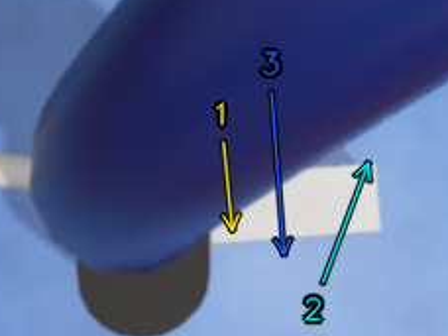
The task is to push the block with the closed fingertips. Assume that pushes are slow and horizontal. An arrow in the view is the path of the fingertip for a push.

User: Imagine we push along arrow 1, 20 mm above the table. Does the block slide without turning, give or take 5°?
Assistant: No
